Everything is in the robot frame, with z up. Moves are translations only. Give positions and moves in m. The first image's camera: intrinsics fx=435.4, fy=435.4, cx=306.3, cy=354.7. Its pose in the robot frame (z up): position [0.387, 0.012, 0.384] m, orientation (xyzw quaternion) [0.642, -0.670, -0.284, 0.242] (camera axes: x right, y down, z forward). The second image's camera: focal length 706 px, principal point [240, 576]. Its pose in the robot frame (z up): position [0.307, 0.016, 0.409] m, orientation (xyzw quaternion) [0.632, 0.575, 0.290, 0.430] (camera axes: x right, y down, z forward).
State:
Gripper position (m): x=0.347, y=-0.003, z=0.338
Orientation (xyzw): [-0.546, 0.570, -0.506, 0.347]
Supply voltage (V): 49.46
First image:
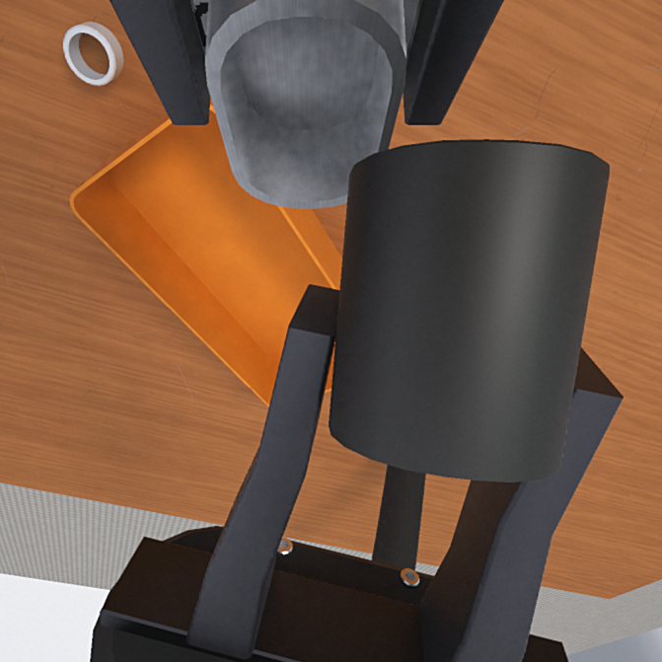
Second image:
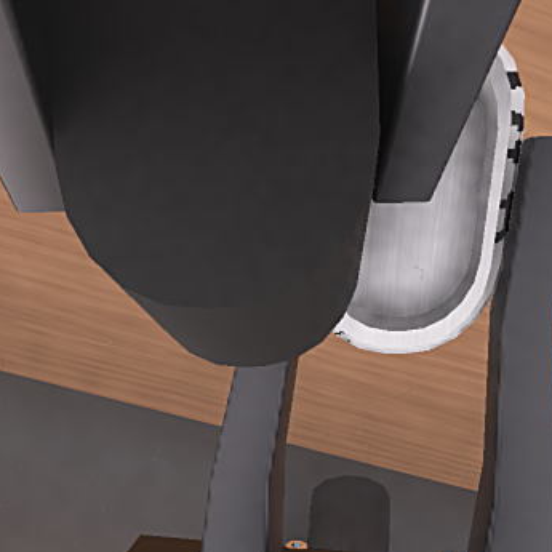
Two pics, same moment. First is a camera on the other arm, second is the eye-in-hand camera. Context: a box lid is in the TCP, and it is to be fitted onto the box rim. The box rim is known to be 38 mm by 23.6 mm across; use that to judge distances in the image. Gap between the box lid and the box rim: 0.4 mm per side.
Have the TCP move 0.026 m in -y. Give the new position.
x=0.347, y=-0.029, z=0.338
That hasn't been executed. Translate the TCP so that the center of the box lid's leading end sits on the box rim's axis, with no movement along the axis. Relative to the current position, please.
x=0.001, y=0.020, z=0.001
